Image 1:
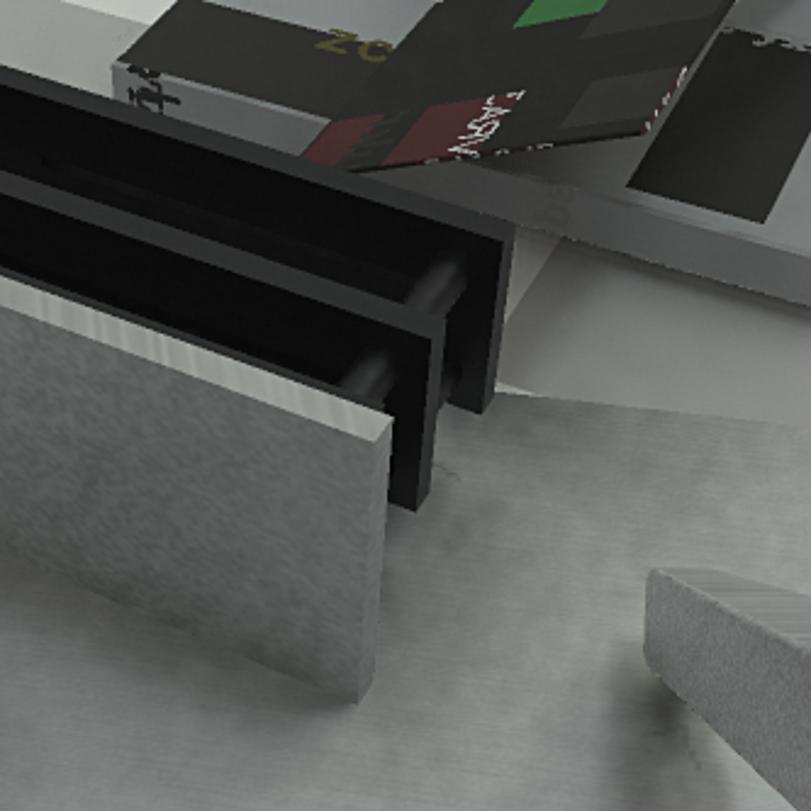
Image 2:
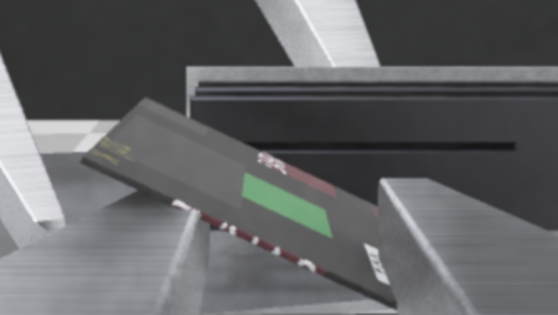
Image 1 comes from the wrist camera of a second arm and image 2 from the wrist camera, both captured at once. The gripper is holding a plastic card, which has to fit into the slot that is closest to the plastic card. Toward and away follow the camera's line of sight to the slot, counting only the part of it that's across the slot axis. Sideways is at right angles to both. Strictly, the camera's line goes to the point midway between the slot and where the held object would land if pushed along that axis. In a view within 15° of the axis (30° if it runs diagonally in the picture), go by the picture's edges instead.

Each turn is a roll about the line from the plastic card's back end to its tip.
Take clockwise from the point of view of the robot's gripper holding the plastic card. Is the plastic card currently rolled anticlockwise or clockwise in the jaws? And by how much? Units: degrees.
clockwise, 25°
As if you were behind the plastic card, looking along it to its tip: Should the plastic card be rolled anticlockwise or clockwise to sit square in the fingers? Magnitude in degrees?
anticlockwise, 25°
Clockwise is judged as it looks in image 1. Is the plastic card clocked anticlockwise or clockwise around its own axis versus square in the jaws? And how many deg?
anticlockwise, 25°
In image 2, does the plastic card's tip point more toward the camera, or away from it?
away
